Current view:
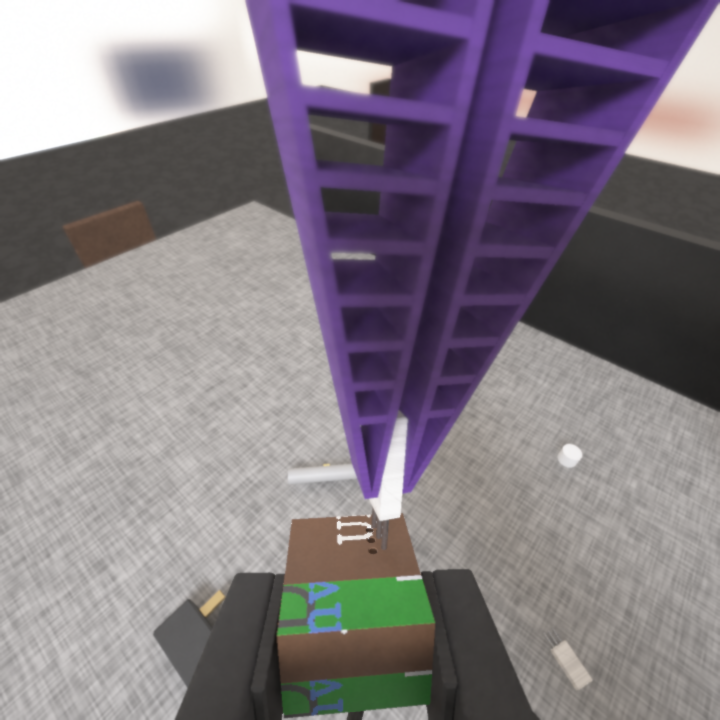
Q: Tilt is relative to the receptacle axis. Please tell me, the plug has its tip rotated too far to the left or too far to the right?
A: Too far to the left.

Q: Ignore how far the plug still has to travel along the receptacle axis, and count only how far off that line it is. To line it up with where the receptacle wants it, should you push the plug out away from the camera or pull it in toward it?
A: Push out

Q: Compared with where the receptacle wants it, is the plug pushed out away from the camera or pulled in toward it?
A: Pulled in

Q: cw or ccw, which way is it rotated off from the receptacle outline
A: ccw

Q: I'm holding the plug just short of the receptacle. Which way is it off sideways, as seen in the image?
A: Right.

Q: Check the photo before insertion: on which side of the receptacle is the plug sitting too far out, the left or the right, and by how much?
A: The right, 1.8 mm

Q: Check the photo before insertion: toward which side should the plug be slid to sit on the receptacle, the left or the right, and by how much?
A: The left, 1.8 mm
